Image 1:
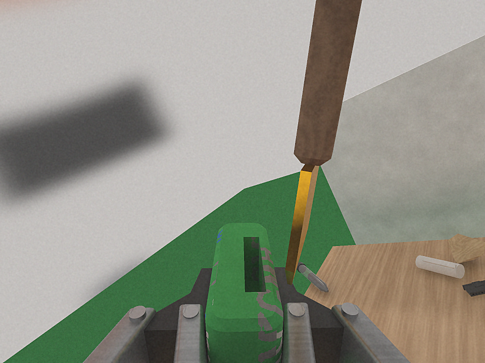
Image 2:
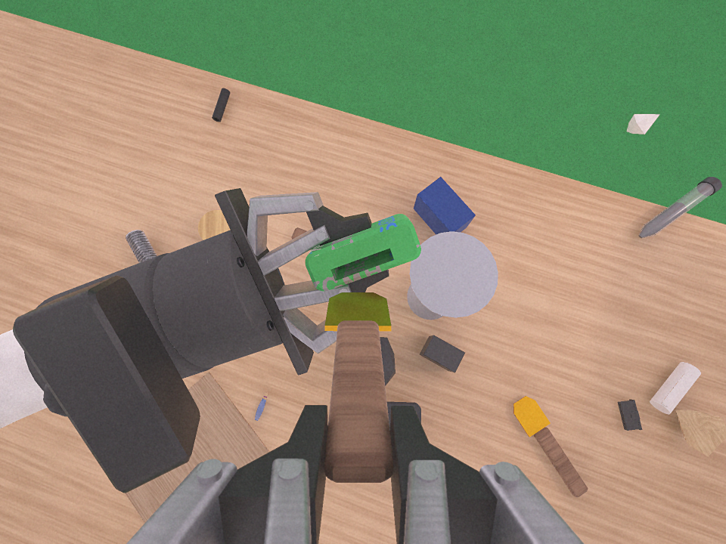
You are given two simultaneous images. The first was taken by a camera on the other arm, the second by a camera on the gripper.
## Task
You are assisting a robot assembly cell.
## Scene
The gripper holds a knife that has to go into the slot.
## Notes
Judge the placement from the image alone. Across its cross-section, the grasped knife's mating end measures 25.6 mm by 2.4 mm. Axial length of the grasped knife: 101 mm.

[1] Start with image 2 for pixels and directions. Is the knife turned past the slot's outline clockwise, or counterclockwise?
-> clockwise

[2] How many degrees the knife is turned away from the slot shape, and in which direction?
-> 21° clockwise

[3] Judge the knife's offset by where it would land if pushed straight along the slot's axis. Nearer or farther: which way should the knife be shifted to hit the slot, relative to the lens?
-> Nearer

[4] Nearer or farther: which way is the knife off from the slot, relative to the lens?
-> Farther

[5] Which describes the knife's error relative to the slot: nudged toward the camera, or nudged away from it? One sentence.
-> It's nudged away from the camera.

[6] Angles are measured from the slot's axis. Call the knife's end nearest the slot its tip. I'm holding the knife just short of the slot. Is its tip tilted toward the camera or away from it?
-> Toward the camera.

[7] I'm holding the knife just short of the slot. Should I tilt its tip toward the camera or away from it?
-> Away from the camera.

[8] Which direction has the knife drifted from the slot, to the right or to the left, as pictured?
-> It has drifted to the left.

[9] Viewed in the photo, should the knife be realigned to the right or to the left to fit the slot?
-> Right

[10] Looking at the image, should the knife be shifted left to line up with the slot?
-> No

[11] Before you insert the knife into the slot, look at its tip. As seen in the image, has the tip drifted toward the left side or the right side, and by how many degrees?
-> The left side, 2 degrees

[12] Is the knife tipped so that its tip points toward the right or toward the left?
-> Its tip points toward the left.

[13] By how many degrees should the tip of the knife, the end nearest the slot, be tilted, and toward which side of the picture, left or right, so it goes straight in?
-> 2° to the right
